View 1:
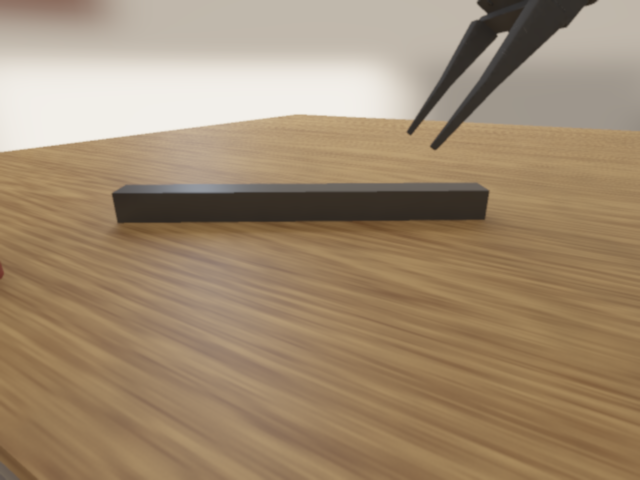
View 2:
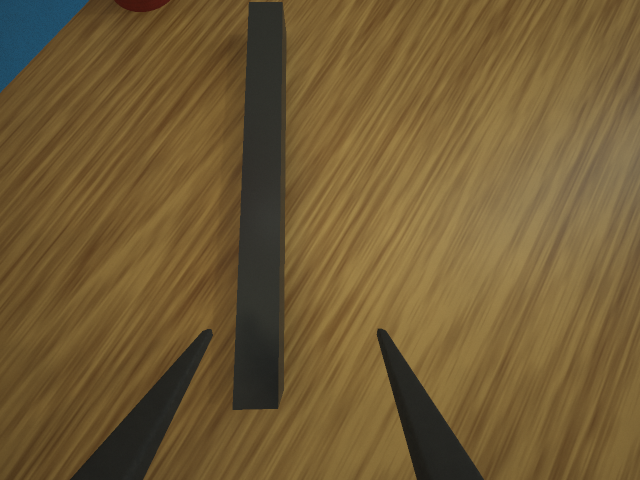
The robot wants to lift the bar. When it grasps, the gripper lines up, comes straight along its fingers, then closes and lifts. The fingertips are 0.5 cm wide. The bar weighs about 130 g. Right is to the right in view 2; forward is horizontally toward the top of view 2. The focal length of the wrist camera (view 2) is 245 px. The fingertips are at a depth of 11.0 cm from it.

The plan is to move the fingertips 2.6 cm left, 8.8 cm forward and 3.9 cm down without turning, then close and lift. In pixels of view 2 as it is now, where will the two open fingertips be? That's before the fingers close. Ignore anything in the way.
[208, 182] and [319, 183]

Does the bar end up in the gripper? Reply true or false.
true

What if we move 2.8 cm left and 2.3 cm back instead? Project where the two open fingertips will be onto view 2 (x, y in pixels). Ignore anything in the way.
[142, 389] and [314, 388]

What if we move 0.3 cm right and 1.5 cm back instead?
[217, 368] and [386, 367]
